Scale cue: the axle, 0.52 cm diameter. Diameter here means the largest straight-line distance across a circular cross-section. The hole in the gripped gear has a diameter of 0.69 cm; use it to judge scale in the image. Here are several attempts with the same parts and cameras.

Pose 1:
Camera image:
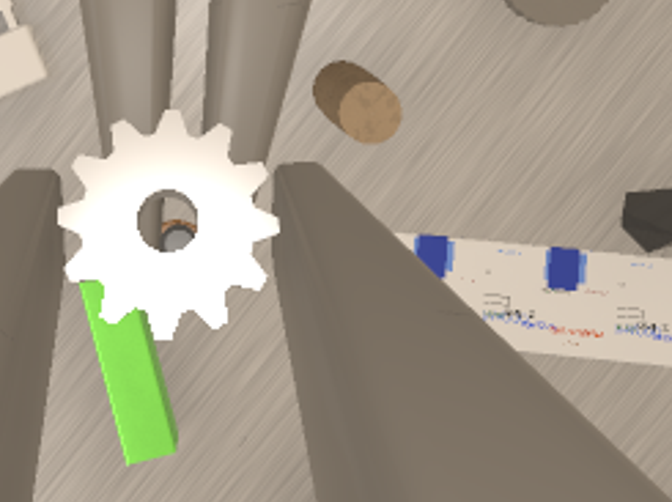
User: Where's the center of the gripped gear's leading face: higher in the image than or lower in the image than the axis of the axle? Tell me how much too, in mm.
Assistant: Higher, 1.4 mm
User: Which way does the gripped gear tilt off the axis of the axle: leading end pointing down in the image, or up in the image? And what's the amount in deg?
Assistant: 0°

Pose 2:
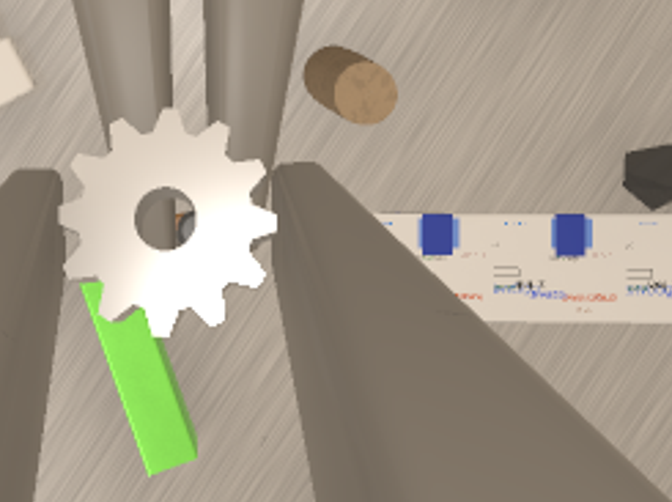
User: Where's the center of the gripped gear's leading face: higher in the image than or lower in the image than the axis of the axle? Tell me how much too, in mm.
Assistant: 0.0 mm
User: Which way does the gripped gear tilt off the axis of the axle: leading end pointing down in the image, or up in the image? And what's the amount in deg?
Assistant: Down, 1°

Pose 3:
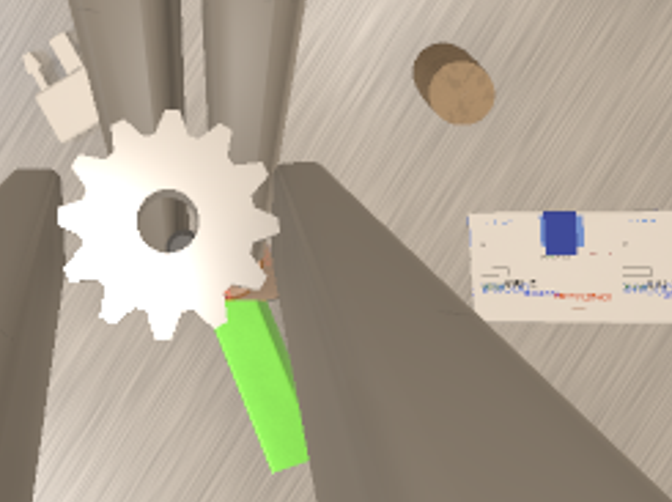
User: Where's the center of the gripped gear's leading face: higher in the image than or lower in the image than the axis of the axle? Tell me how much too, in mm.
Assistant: Higher, 2.0 mm
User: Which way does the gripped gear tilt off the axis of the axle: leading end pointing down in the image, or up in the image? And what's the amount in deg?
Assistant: 0°
